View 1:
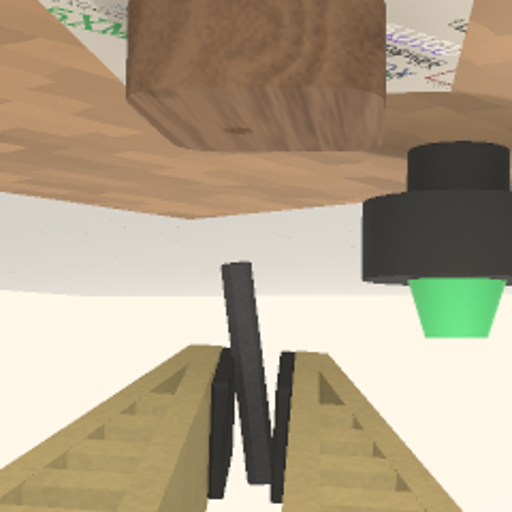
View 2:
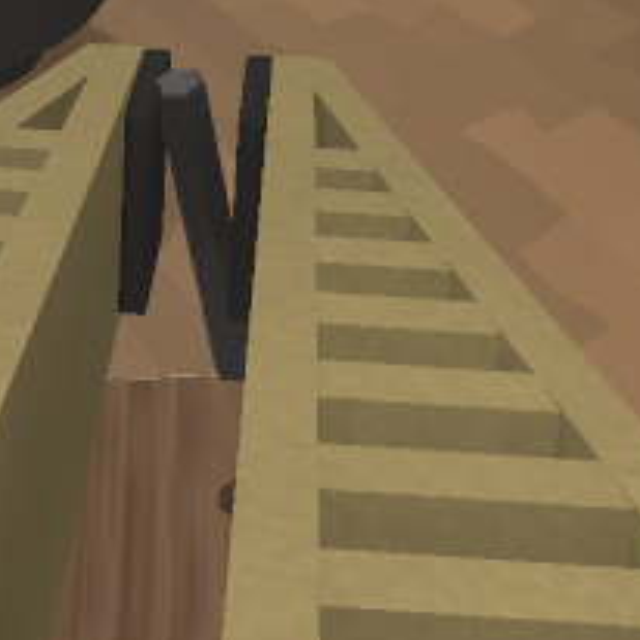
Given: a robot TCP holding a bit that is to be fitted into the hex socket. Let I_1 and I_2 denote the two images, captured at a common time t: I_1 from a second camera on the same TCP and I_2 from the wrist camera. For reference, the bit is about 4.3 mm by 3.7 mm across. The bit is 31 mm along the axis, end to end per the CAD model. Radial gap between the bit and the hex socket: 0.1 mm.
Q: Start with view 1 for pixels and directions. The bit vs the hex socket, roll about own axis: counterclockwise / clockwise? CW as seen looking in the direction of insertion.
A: counterclockwise
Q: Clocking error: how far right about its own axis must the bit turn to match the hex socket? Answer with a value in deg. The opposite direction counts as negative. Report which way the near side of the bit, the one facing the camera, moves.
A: 15
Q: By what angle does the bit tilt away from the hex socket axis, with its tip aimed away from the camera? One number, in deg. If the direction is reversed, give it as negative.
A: -2
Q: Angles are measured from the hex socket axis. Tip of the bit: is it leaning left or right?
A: Left.
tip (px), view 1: [235, 262]
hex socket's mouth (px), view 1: [238, 130]
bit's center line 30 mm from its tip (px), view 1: [261, 475]
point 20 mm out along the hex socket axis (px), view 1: [235, 273]
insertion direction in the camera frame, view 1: [0.02, -1.00, 0.02]
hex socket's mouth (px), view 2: [240, 498]
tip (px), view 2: [237, 366]
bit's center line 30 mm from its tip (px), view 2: [180, 92]
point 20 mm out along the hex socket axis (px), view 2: [237, 354]
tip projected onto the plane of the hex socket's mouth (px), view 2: [240, 499]
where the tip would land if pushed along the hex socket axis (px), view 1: [238, 130]
